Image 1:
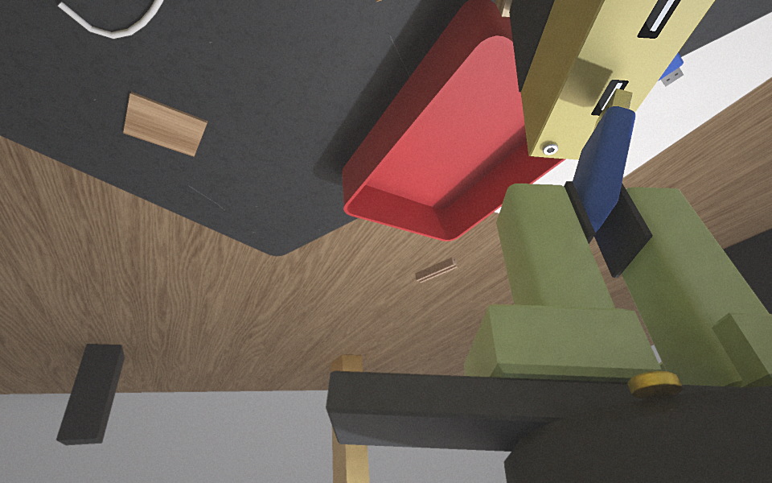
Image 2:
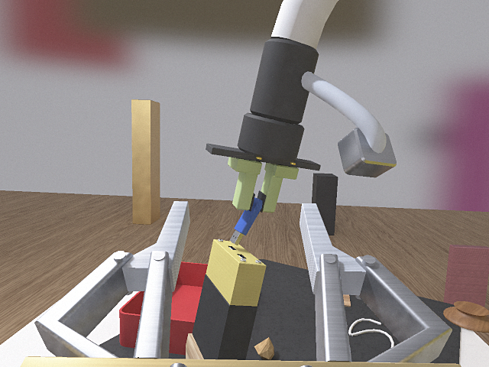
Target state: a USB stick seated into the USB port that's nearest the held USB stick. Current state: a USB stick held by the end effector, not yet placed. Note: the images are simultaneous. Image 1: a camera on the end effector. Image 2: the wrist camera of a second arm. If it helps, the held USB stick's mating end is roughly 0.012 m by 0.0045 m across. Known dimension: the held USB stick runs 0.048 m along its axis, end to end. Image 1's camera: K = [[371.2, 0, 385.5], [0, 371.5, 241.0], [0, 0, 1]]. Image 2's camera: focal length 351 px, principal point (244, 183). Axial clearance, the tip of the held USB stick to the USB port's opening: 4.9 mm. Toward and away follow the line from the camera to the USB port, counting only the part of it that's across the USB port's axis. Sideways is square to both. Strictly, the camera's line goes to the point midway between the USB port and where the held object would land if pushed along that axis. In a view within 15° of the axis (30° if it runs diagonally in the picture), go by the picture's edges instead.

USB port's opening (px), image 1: (609, 98)
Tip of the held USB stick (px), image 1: (613, 107)
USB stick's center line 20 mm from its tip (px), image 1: (601, 153)
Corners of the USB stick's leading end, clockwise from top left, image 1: (616, 87), (633, 92), (611, 125), (595, 121)
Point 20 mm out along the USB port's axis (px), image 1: (624, 146)
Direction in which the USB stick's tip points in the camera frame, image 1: [0.44, -0.78, 0.45]
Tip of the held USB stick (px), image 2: (233, 243)
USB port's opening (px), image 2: (232, 247)
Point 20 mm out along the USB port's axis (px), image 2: (236, 227)
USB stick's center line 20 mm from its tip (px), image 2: (244, 224)
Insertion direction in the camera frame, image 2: [-0.22, 0.97, 0.05]
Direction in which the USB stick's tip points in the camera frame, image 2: [-0.50, 0.86, -0.11]
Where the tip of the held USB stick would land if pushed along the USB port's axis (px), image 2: (232, 248)
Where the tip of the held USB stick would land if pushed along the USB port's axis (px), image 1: (610, 96)
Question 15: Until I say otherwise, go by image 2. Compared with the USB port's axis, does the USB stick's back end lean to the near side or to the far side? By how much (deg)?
9 degrees to the far side
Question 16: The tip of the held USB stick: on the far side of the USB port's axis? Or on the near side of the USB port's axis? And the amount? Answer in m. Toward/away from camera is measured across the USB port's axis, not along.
0.0006 m to the near side
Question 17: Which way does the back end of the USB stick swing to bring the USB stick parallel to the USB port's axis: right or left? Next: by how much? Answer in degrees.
18 degrees left
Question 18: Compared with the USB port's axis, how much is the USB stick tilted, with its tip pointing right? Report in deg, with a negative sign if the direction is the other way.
-18
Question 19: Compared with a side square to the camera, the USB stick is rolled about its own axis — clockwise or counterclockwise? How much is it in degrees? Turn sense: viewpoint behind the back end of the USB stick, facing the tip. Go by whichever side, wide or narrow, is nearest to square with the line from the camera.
Unclear from this view: probably between 21 degrees counterclockwise and 58 degrees counterclockwise. I'd look again from closer, or from another side.
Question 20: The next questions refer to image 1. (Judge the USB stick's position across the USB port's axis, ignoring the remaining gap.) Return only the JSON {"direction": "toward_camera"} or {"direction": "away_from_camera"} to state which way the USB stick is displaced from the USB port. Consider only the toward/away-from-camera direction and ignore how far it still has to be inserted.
{"direction": "toward_camera"}
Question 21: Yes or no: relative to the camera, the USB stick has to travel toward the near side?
No
